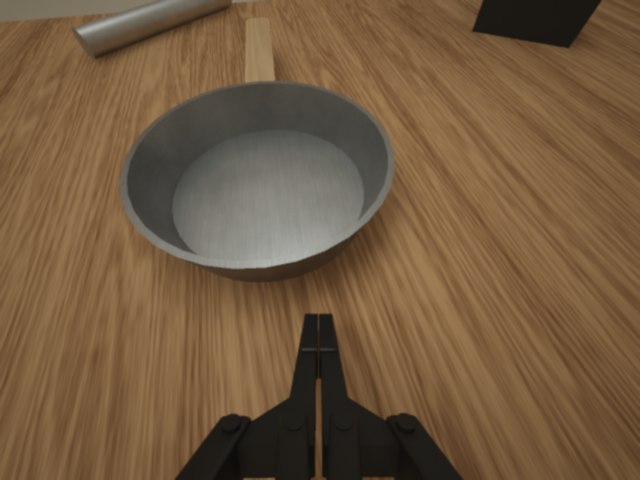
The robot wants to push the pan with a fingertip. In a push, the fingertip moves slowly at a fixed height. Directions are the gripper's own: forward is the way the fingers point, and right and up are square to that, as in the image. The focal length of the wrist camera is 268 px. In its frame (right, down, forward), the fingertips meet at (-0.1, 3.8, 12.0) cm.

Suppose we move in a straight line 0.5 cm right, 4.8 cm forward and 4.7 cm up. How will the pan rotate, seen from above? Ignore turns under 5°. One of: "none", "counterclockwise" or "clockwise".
counterclockwise

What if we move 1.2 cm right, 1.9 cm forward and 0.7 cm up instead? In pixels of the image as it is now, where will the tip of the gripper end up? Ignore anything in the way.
(342, 293)
